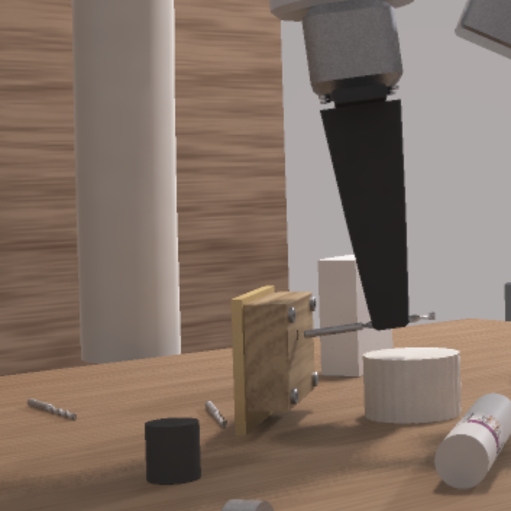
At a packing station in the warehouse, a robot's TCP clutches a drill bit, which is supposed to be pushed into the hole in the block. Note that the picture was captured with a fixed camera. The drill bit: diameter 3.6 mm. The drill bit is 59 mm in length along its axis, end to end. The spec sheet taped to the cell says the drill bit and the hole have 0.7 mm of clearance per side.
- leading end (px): [304, 334]
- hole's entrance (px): [297, 335]
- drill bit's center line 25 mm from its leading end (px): [360, 326]
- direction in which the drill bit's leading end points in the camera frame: [-0.99, 0.14, -0.06]
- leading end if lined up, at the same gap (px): [303, 334]
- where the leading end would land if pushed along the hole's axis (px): [298, 334]

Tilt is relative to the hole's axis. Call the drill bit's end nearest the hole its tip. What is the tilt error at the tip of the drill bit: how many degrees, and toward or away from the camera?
8° toward the camera

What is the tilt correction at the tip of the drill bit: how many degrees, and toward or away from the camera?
8° away from the camera

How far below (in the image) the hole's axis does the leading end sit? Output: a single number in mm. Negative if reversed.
-0.2

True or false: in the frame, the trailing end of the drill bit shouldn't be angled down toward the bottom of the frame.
False

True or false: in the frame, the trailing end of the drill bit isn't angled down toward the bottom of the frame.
True

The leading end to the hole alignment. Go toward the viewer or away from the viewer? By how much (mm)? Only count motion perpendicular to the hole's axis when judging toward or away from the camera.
Hard to tell from this view: probably between 9.0 mm toward and 5.0 mm away. A closer look or another angle would help.
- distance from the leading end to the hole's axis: 1.4 mm
